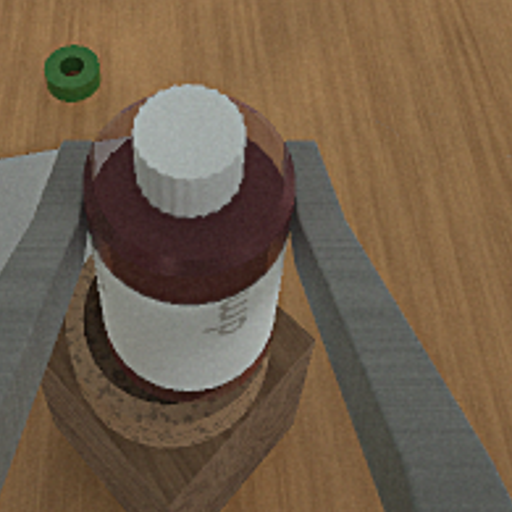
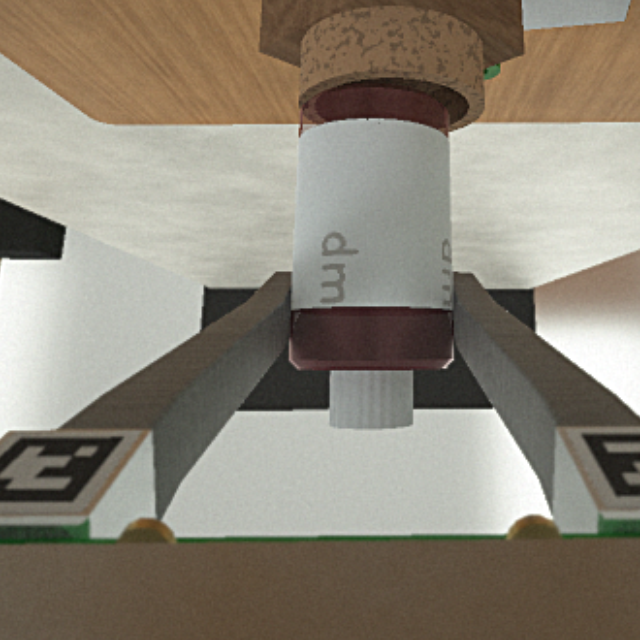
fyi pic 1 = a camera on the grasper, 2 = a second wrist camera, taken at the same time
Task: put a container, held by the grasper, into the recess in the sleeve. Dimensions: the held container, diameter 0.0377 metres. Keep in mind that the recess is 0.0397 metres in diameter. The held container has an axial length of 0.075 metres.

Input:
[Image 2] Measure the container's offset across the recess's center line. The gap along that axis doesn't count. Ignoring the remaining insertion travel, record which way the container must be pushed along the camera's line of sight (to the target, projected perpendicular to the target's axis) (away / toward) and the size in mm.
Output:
Away, 1.7 mm
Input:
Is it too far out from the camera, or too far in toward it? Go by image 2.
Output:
Too far in toward the camera, 1.7 mm.
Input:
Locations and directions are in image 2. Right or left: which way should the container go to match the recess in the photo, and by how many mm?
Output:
Right, 4.5 mm
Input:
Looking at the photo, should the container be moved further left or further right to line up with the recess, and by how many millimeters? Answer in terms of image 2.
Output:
Further right, 4.5 mm
